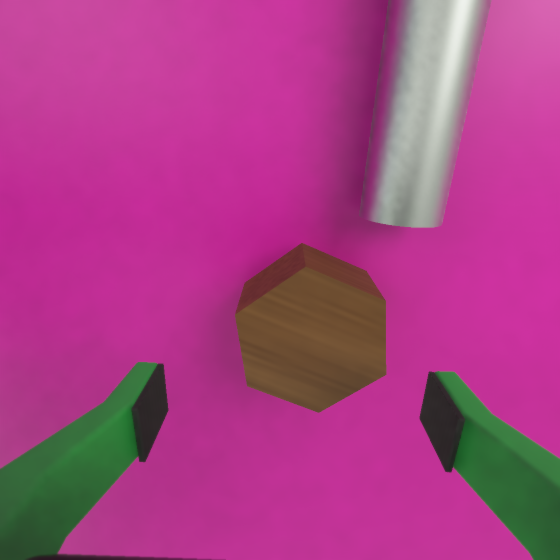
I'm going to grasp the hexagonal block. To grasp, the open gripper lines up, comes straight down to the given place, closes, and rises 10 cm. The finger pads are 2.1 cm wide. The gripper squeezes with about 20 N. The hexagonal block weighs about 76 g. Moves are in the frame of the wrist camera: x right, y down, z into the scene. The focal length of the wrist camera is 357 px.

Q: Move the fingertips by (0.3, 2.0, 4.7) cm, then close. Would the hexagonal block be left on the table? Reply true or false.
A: true
